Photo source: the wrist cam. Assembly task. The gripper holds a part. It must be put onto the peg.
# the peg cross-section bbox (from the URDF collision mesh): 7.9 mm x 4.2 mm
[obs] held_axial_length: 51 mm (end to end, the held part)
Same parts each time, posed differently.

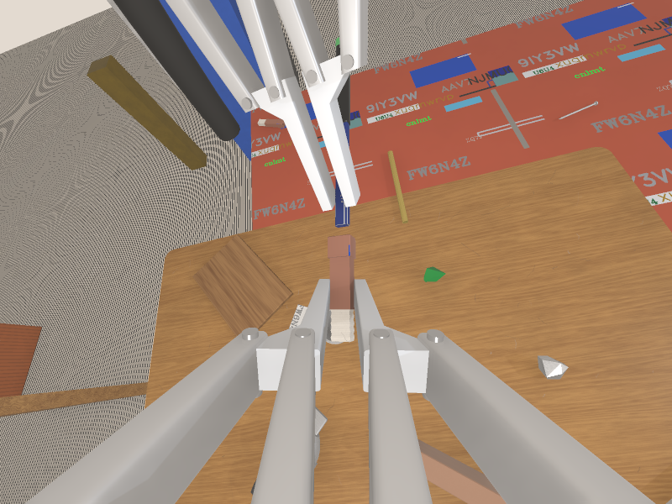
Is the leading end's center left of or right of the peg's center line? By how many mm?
0.4 mm left

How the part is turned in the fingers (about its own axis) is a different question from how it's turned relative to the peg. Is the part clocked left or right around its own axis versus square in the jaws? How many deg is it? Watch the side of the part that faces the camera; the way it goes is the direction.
21.1° left

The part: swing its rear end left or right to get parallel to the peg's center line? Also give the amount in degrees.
0.9° left

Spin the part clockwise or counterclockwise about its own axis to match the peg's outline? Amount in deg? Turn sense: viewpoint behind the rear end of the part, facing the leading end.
1.6° counterclockwise

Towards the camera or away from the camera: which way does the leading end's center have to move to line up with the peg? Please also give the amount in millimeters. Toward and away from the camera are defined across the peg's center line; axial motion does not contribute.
3.7 mm away

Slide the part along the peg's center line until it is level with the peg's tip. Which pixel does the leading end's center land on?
(341, 223)

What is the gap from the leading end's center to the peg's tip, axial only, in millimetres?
8.0

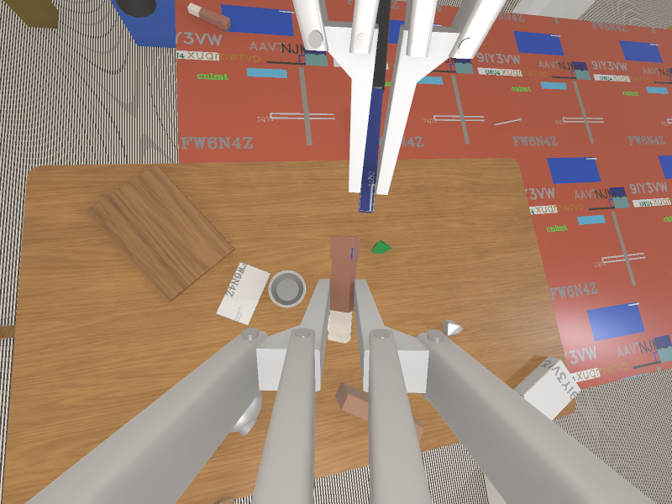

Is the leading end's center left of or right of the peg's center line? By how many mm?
9.1 mm left

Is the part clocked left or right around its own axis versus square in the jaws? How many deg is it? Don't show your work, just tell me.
24.0° left

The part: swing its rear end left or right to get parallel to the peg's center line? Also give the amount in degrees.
0.9° left

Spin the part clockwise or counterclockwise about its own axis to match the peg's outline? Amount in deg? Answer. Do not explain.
23.4° clockwise

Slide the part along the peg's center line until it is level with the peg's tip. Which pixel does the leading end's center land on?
(348, 209)

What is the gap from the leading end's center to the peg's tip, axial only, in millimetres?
13.9

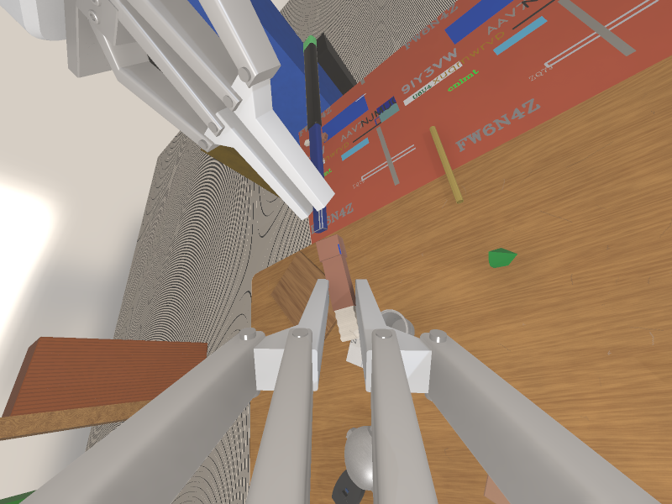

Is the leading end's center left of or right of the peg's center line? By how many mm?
4.1 mm right

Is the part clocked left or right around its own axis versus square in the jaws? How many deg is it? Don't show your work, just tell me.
20.8° left

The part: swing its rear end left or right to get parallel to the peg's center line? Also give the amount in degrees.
9.0° left

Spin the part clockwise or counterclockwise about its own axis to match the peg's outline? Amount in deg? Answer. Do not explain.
25.7° counterclockwise

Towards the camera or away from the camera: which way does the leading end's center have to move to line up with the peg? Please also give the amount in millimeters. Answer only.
3.9 mm towards

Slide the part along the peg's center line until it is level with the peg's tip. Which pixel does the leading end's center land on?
(328, 232)

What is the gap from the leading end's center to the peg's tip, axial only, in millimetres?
4.1

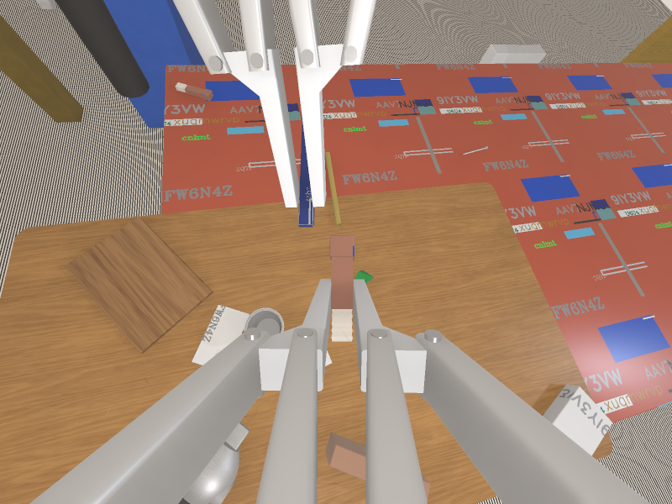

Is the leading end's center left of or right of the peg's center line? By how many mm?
18.7 mm right

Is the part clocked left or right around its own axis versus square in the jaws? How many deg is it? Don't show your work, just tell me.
0.0°

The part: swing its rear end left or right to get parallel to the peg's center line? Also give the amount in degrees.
0.5° right

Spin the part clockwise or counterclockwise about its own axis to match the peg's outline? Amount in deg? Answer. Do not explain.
2.8° counterclockwise

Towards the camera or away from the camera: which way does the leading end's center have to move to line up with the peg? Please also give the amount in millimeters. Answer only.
5.7 mm towards

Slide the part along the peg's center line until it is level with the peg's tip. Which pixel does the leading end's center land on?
(342, 230)

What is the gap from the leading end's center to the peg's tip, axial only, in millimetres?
4.3

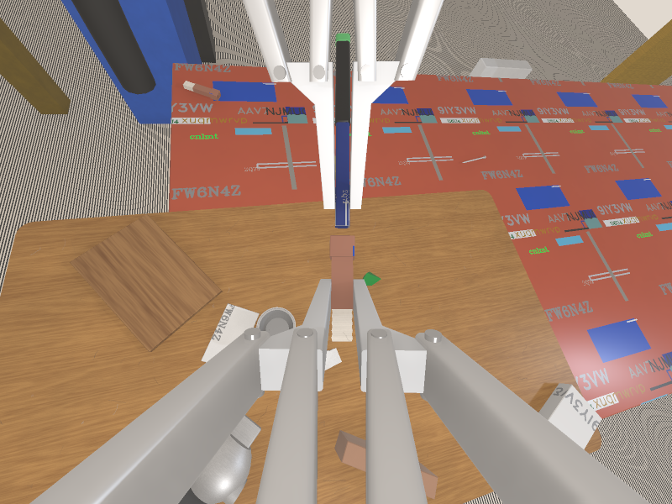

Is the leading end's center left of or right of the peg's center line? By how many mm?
0.0 mm

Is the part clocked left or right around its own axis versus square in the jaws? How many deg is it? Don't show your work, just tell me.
0.0°

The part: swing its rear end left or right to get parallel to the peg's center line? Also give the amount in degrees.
0.0°

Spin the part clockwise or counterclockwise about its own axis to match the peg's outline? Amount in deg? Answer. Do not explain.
0.0°

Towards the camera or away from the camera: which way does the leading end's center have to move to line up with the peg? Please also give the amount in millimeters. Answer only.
0.0 mm

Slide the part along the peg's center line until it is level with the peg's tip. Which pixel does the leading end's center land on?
(342, 226)

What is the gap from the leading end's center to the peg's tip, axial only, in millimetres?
6.1

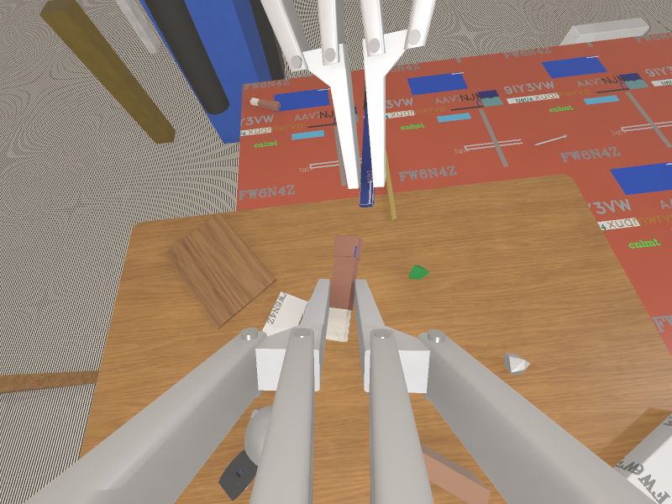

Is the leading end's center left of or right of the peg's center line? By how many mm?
8.1 mm left

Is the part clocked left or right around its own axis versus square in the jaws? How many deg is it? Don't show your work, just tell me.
20.0° left

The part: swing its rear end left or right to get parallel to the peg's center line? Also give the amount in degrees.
3.9° right

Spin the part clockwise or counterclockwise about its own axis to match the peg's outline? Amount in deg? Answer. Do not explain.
6.4° clockwise

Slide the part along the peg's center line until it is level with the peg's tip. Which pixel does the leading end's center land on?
(351, 204)

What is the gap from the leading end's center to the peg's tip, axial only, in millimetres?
19.5

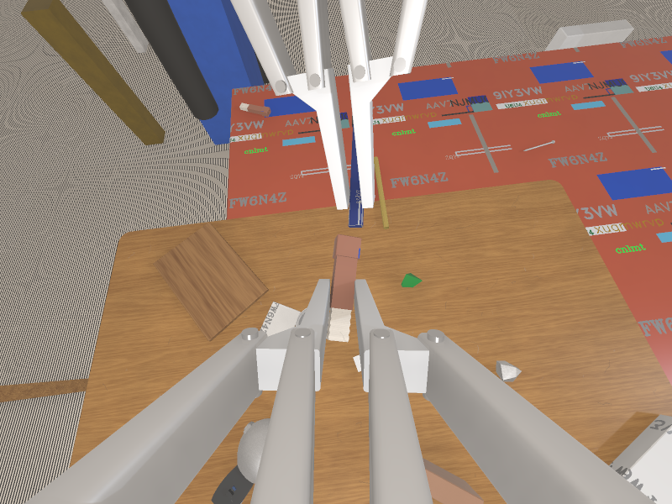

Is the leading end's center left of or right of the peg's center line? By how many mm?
3.9 mm left

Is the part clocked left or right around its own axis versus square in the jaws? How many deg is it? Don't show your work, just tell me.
12.4° right

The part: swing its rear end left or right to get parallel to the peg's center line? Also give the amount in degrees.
3.2° right

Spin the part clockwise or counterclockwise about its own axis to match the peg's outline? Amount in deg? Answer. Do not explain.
24.9° counterclockwise

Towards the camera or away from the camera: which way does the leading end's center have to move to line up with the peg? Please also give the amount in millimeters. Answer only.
1.7 mm away

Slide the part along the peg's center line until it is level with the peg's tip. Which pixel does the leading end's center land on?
(348, 224)

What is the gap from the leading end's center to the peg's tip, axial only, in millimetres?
7.5

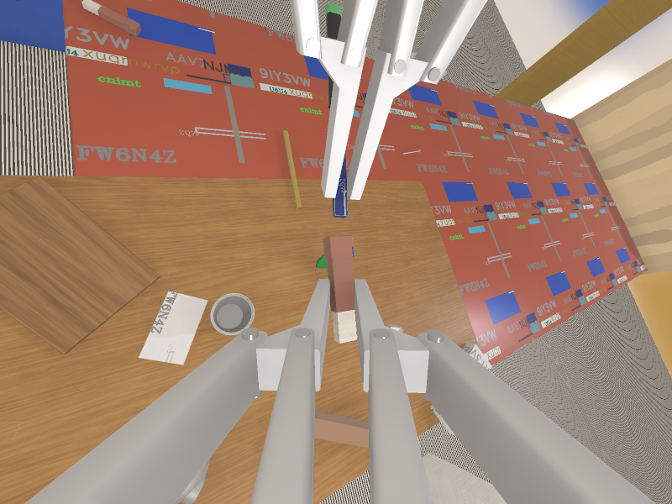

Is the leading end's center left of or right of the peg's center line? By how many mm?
2.0 mm left

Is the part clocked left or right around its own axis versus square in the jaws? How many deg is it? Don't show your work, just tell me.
26.6° right

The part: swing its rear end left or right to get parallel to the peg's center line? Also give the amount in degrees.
2.6° left

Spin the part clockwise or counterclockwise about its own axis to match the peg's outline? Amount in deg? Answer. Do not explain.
9.3° counterclockwise

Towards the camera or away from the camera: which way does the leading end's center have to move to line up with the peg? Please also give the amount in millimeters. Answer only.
4.9 mm away

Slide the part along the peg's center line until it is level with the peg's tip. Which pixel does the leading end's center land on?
(336, 213)

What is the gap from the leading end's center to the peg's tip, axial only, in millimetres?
12.2
